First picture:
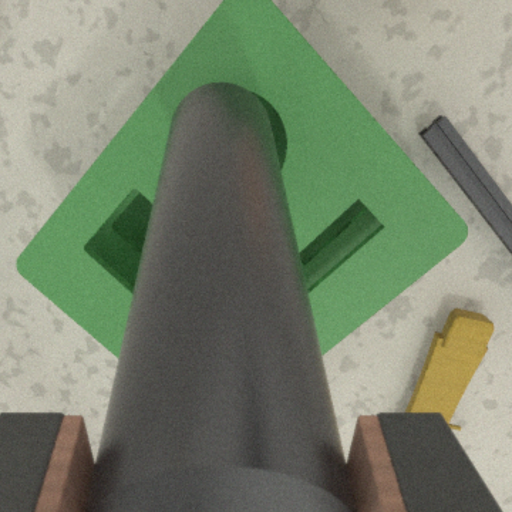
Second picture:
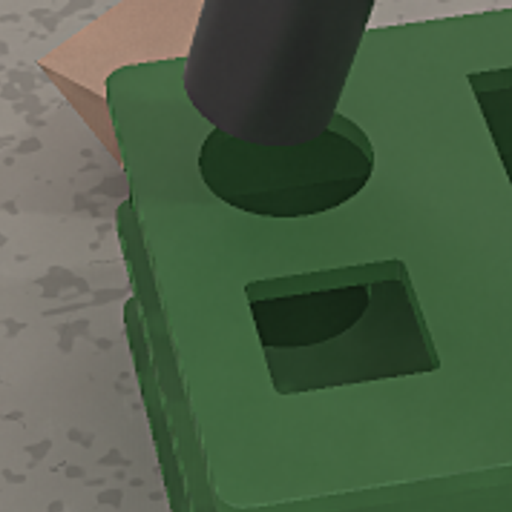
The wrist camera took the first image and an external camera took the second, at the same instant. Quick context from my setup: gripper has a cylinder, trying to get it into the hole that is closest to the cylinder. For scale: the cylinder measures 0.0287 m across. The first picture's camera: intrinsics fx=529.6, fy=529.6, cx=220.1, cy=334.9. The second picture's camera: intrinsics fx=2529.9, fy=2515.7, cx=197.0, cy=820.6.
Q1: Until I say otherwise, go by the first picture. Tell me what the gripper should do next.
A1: Swing the cylinder's tail end 6.3° to the left and 14.5° toward the top of the picture, pivoting on its leading end. Shift the cylinder 2.4 mm to the right and 4.2 mm toward the bottom of the picture. Then guide it straight in.
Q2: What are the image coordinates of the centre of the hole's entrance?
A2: (234, 147)
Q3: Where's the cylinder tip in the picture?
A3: (220, 136)
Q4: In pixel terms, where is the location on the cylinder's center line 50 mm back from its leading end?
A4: (220, 219)
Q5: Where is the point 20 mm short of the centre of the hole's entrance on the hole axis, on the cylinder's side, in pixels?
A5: (227, 154)
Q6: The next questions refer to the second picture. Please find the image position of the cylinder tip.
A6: (259, 90)
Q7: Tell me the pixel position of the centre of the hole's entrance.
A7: (286, 159)
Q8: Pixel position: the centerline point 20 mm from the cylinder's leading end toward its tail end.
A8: (287, 4)
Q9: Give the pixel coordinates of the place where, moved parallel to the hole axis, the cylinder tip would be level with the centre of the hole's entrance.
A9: (260, 158)
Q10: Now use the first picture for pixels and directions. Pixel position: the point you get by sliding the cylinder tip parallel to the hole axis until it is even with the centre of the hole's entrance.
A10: (226, 132)
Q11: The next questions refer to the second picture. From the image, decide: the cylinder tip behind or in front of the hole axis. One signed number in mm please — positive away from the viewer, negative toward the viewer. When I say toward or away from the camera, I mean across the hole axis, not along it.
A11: 0.4
